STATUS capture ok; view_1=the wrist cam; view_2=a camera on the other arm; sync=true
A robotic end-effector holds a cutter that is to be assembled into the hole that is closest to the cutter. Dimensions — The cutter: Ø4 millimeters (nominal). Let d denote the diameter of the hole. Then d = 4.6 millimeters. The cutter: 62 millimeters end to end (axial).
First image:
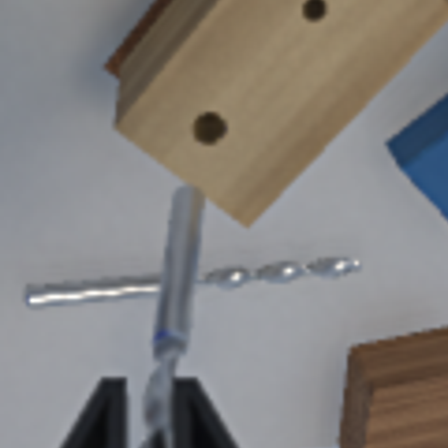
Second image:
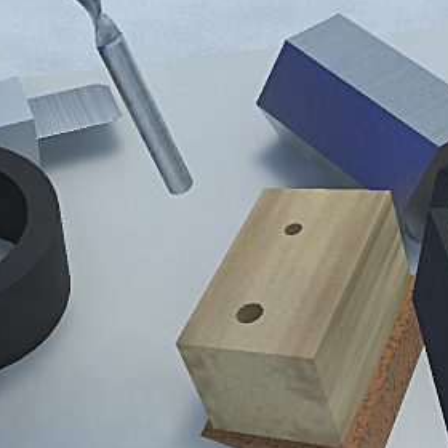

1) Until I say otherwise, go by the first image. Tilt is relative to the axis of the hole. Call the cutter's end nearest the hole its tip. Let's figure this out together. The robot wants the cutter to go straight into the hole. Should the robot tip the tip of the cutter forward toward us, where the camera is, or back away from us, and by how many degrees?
Back away from us, 5 degrees.
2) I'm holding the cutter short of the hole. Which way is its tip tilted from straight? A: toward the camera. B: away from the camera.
A
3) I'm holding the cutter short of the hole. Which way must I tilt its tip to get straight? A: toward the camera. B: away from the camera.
B
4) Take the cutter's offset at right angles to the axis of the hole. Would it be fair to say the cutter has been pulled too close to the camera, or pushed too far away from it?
pulled
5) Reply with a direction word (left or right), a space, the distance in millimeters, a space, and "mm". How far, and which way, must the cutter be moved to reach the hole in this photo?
right 2.6 mm
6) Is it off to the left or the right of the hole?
left
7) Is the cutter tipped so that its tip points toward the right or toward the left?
Its tip points toward the right.
